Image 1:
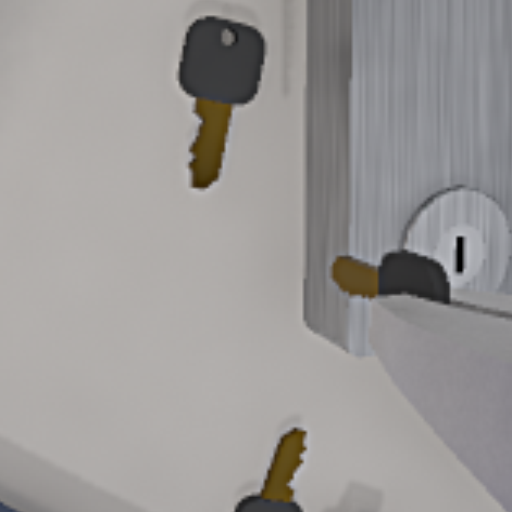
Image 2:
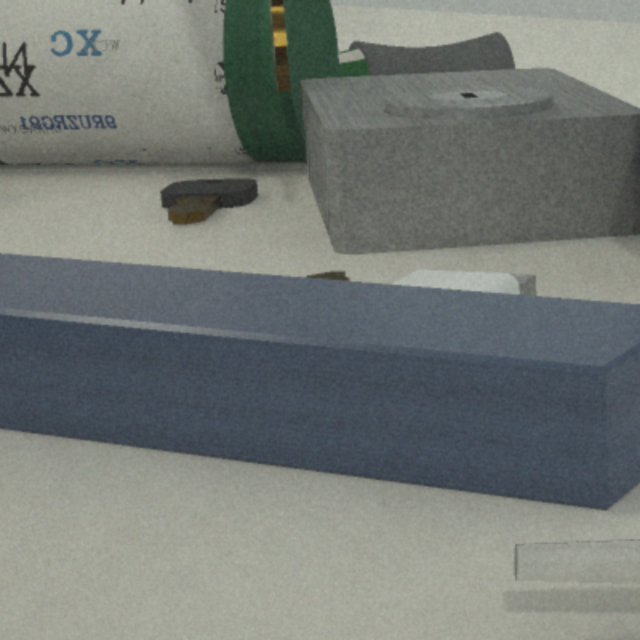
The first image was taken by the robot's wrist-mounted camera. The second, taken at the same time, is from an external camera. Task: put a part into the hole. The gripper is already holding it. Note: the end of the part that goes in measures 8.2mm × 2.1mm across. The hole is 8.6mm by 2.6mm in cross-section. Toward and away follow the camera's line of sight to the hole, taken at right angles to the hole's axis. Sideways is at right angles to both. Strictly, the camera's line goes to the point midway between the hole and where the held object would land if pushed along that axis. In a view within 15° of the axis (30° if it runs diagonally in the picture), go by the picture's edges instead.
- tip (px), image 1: [335, 272]
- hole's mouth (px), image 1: [459, 255]
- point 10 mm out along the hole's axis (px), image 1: [487, 263]
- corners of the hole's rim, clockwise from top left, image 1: [455, 237], [465, 236], [463, 272], [454, 274]
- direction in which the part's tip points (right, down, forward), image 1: [-0.41, -0.02, 0.91]
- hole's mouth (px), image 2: [468, 95]
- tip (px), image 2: [283, 90]
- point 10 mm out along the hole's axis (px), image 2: [465, 40]
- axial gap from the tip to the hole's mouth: 3 mm
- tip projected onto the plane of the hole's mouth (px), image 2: [284, 104]
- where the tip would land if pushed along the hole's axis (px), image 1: [329, 269]

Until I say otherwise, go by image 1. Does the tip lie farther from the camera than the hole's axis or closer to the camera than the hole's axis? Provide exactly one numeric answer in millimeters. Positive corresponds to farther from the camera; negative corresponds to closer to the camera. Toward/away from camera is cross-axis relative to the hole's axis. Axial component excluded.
-31

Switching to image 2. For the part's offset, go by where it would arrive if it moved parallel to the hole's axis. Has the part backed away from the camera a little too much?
No

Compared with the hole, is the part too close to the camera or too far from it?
Too close
